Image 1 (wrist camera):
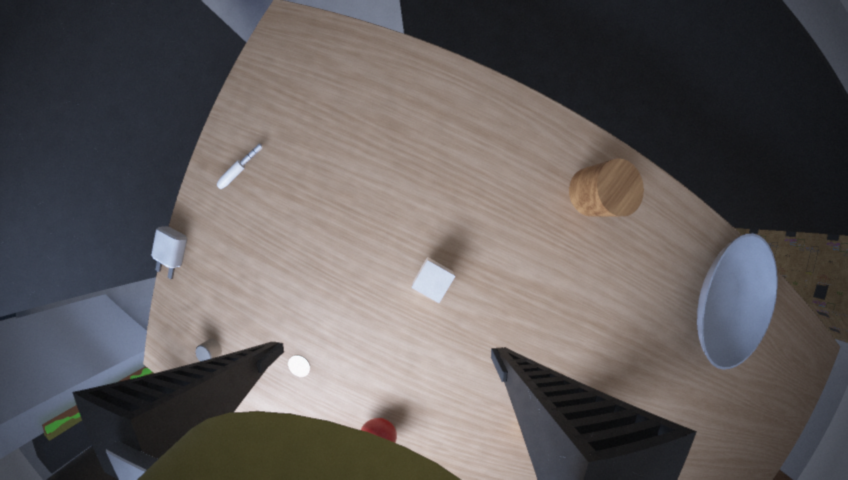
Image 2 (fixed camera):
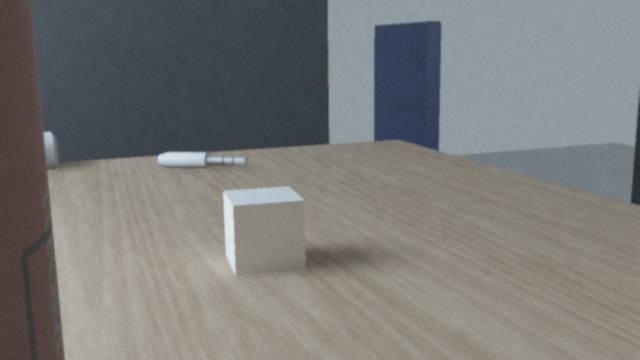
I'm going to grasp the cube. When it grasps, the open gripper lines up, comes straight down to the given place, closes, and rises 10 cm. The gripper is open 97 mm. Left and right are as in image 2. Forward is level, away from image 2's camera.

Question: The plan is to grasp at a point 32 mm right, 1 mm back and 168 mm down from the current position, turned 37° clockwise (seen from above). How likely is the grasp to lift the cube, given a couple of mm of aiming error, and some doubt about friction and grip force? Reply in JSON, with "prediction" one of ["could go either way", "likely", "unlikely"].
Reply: {"prediction": "could go either way"}
